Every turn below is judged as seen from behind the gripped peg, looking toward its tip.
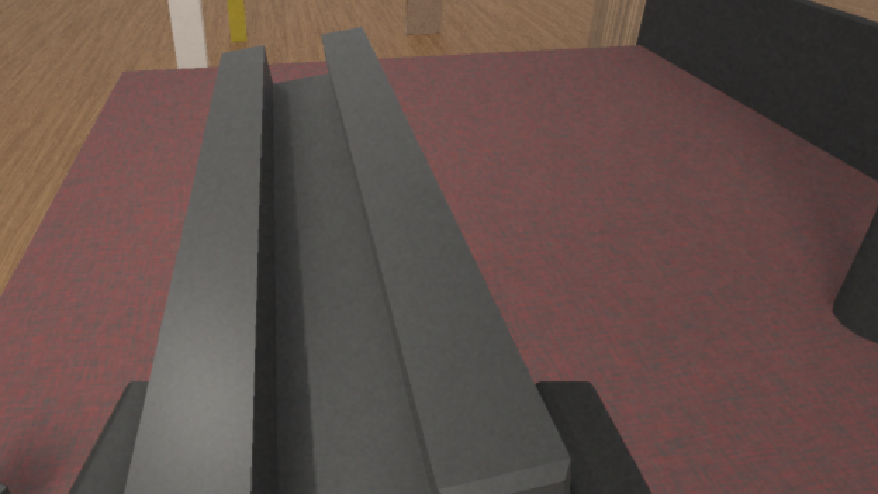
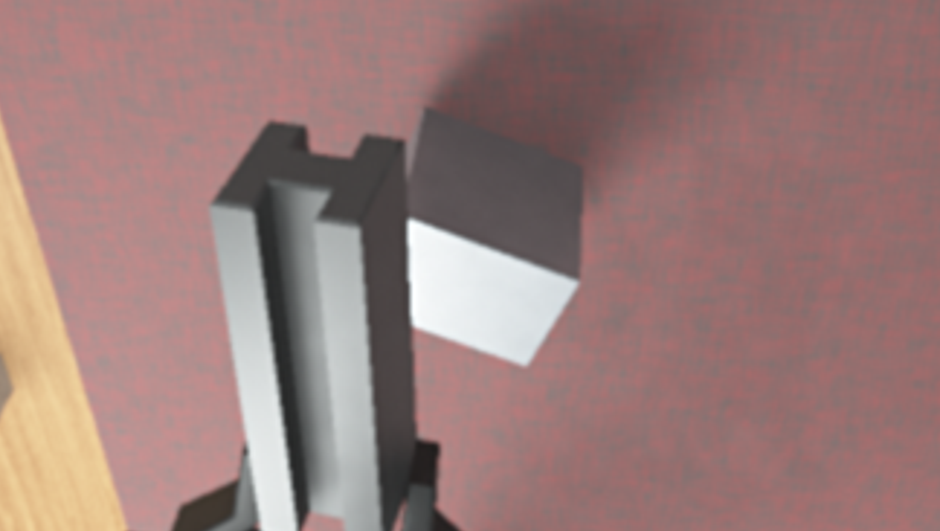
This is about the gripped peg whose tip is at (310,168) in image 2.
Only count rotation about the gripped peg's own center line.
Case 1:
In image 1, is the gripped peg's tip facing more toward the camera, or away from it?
Away
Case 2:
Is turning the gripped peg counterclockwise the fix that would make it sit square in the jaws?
No
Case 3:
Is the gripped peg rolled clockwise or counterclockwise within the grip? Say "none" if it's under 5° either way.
Counterclockwise
